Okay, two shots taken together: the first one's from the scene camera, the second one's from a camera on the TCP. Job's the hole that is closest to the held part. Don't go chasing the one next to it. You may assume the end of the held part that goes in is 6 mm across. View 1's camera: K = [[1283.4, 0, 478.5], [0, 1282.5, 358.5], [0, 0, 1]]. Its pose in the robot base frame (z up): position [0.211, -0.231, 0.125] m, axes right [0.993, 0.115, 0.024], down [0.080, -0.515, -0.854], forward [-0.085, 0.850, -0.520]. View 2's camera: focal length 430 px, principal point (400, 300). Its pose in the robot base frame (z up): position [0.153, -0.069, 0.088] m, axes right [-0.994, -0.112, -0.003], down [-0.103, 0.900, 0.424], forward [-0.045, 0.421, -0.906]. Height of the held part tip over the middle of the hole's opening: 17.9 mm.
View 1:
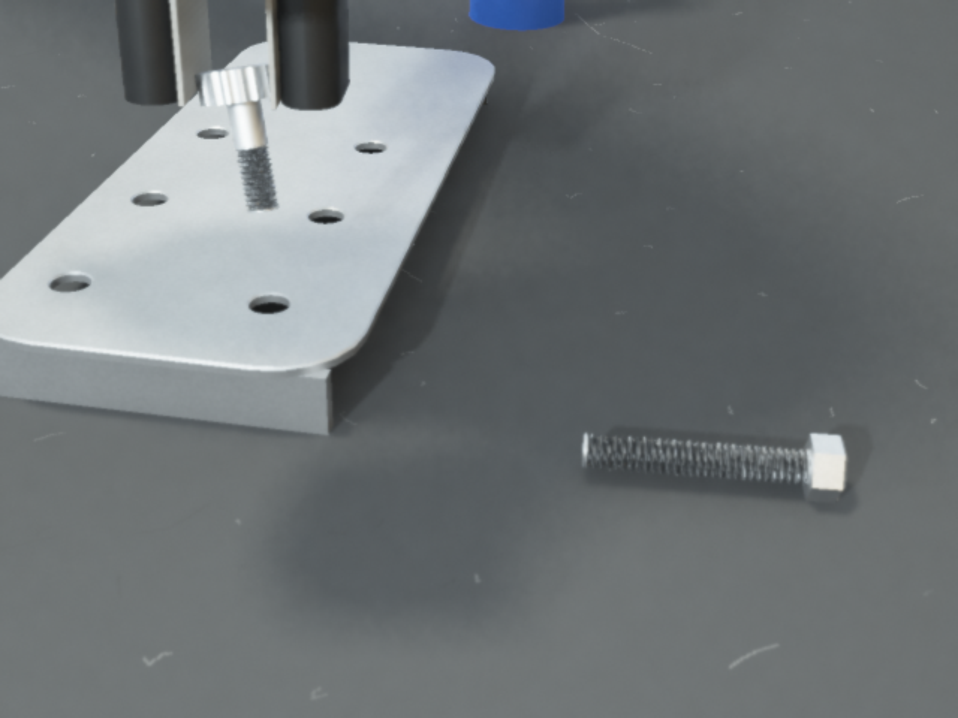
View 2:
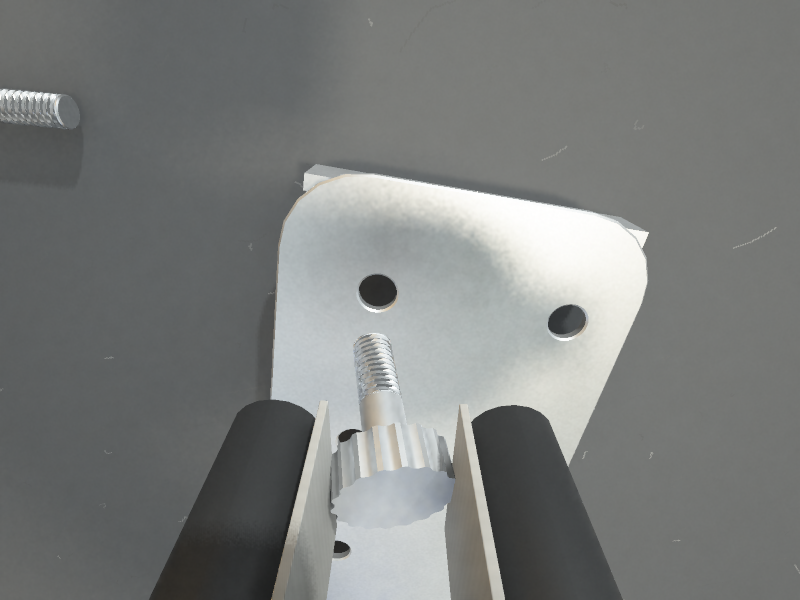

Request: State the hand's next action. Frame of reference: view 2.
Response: Swing the held part's rear end 11.2° to the left and 14.1° nearer to the camera, pivoting on its tip. Shift the held part 0.7 mm nearer to the camera. Then guide it straight in.
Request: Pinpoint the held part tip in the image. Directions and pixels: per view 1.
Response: (263, 210)
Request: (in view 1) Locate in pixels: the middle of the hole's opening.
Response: (269, 303)
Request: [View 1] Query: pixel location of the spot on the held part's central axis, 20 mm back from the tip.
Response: (241, 92)
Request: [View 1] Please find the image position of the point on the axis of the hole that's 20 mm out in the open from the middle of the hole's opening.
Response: (262, 200)
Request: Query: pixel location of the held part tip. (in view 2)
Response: (371, 345)
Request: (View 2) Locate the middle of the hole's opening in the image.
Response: (377, 293)
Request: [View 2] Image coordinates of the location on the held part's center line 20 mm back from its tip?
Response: (390, 466)
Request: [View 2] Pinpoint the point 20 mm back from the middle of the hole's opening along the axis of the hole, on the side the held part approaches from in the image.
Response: (370, 348)
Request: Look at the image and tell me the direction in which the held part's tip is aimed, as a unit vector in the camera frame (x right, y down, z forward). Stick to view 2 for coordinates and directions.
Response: [-0.16, -0.64, 0.75]
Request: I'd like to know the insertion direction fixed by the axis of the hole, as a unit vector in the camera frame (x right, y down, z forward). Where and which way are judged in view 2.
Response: [0.00, -0.42, 0.91]
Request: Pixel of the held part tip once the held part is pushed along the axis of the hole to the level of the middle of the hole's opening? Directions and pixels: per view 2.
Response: (377, 296)
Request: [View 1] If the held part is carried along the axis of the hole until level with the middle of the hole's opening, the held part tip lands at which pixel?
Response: (269, 301)
